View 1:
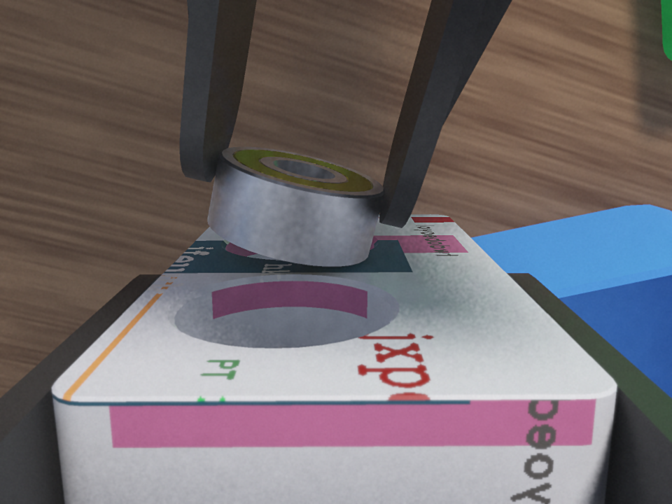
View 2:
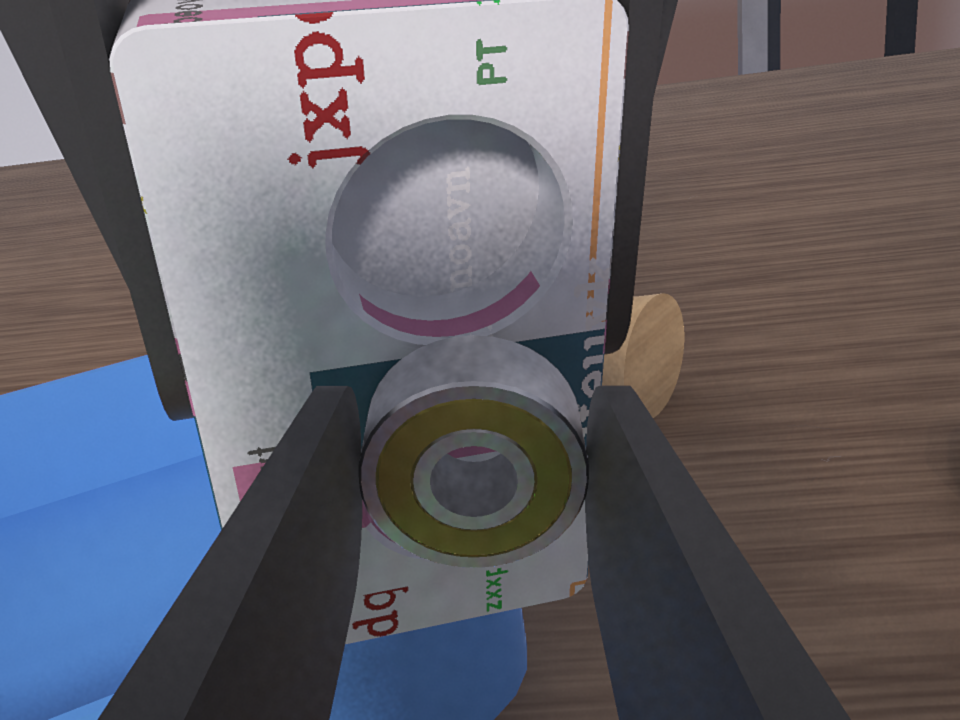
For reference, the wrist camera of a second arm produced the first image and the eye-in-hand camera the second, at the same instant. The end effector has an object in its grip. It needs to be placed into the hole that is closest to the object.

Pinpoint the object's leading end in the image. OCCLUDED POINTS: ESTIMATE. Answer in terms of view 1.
[289, 234]
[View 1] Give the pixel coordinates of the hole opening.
[300, 241]
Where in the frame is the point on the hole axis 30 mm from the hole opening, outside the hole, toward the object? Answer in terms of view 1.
[296, 24]
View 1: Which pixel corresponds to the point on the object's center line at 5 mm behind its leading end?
[297, 197]
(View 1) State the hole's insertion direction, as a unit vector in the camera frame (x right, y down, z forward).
[0.00, 0.97, 0.22]
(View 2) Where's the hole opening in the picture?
[461, 484]
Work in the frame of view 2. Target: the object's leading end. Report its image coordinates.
[473, 429]
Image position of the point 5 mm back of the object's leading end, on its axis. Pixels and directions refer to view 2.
[473, 458]
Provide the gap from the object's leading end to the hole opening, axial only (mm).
3 mm
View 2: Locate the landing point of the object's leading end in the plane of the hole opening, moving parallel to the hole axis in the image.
[466, 410]
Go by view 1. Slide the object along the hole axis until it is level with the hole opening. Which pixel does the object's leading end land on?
[290, 257]
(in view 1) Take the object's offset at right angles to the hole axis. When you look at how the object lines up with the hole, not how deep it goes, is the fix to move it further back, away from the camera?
Yes
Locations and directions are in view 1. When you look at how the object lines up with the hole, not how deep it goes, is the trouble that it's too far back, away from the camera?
No
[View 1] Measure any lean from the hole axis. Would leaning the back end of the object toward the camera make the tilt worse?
Yes
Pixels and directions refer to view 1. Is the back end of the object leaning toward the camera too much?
Yes
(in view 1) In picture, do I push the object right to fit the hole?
Yes
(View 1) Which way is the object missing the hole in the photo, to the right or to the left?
It's missing it to the left.
